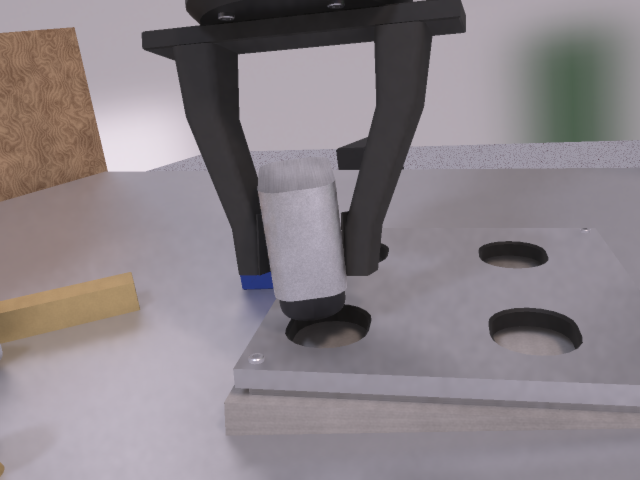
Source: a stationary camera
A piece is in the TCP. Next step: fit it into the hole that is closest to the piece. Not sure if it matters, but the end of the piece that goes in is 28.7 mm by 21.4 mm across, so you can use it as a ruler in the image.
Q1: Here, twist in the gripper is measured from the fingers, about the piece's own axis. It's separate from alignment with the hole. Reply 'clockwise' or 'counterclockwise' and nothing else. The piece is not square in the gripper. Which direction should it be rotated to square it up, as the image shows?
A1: clockwise
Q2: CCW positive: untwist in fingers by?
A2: -19°
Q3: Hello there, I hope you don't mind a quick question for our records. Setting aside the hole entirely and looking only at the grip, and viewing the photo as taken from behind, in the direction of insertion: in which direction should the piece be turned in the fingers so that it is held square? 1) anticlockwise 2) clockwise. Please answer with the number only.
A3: 2
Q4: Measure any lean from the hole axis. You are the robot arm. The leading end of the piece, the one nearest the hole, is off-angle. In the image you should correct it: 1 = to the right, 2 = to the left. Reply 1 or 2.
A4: 2
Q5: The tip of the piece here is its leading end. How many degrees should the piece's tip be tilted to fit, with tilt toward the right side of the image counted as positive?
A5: -4°
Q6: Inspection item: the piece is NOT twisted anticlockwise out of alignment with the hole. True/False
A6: False
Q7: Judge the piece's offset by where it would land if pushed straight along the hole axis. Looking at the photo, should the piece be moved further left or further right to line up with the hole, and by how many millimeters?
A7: Further right, 5 mm
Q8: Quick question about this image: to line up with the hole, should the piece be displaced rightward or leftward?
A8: It should be displaced rightward.
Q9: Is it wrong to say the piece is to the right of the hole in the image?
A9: Yes
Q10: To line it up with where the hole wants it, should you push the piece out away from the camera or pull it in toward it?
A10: Pull in
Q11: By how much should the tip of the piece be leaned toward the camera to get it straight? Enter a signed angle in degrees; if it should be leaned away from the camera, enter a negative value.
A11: 4°
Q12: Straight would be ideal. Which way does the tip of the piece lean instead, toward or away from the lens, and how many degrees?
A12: Away from the lens, 4°
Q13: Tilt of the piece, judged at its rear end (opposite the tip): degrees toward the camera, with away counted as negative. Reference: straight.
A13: 4°
